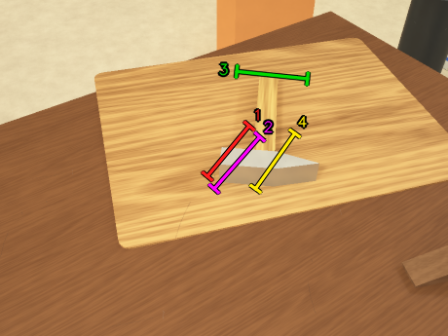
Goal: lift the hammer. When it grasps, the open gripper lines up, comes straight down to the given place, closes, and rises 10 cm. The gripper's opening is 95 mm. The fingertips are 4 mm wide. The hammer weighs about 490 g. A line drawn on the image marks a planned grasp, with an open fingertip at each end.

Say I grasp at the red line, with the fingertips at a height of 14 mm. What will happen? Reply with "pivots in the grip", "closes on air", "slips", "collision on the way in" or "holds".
slips
